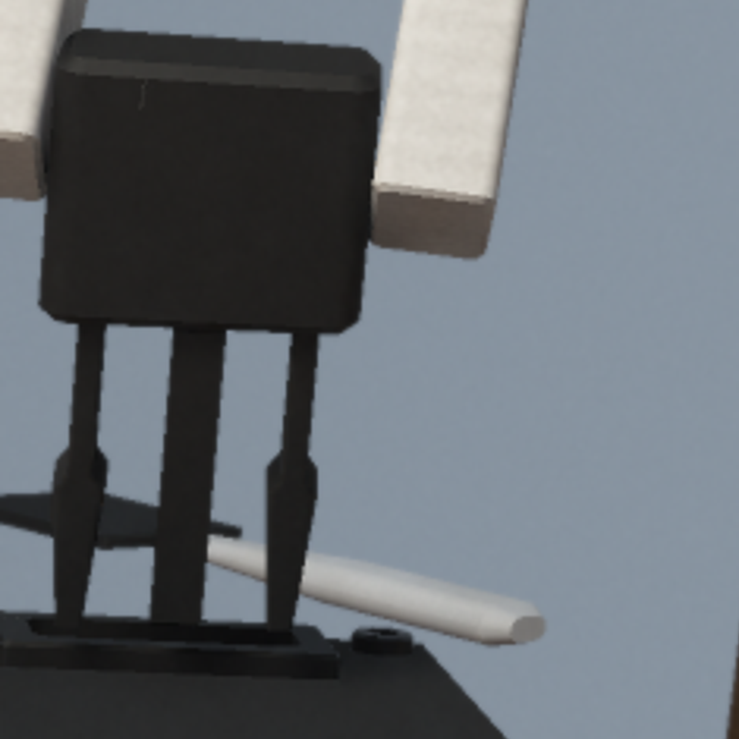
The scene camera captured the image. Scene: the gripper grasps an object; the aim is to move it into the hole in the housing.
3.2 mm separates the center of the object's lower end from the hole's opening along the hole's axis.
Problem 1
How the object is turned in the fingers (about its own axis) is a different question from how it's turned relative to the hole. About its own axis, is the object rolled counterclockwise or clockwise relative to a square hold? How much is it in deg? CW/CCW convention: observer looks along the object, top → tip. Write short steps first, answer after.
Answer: Across its tip, its midline runs from (57, 608) to (292, 613)
Square in the fingers, that would run from (58, 604) to (292, 617)
So it's rolled about 5° counterclockwise
So: 5° counterclockwise

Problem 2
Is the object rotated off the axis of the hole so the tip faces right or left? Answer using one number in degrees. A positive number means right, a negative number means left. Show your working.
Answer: Tip at (175, 610)
30 mm back along its center line: (204, 268)
If it were straight, that would be at (225, 247)
The difference has a component of 17.6 px left
At about 13.0 px/mm, that's 17.6 / 13.0 = 1.4 mm
Its top leans asin(1.4 / 30) = 3° that way, so its tip points right
So: 3

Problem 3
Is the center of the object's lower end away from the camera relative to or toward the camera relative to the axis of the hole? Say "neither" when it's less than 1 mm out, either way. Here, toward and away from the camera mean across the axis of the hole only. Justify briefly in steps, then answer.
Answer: Tip at (175, 610), hole at (165, 632)
Gap along the axis ≈ 3.2 mm
Pushed straight in, it lands at (170, 649)
Its miss has a component of 16.4 px toward the camera
Scale that way ≈ 2.29 px/mm
Offset = 16.4 / 2.29 = 7.2 mm
So: toward

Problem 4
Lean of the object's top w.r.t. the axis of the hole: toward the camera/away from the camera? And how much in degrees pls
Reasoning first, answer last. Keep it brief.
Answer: If it were straight, the object would be seen about 80° from end-on
It's seen about 64° from end-on
Its top leans 80 - 64 = 16° toward the camera, so its tip points away from the camera
So: 16° toward

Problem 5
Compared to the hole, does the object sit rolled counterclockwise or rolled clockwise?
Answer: clockwise

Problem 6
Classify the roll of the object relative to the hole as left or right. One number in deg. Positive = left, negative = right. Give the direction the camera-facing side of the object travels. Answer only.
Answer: 7

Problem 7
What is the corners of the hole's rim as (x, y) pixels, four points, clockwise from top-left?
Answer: (25, 617), (290, 629), (303, 647), (33, 635)

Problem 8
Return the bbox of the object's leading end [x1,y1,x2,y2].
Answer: [54, 590, 292, 631]

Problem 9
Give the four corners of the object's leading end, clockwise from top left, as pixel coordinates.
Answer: (59, 590), (292, 595), (292, 631), (54, 626)

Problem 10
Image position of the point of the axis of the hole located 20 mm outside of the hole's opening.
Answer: (197, 395)

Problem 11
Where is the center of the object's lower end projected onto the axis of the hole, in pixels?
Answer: (170, 594)

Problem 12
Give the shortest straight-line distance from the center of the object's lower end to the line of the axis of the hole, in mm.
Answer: 7.2
